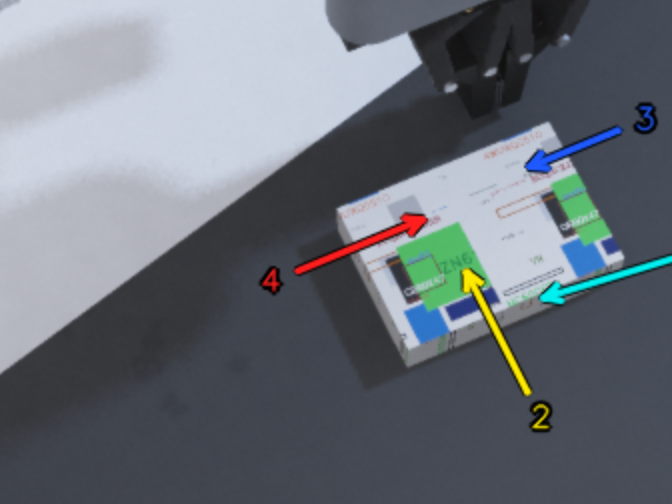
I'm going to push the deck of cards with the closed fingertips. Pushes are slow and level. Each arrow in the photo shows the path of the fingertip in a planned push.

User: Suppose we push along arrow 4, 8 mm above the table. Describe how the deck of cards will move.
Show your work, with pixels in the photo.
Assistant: The push goes from [297, 271] to [422, 219].
In the photo, it goes mostly right.
The center of mass is at [478, 243].
The push's line passes above the center of mass.
Pushing right, above the center of mass, turns it clockwise.
Answer: It slides, and turns clockwise by about 10° (seen from above).
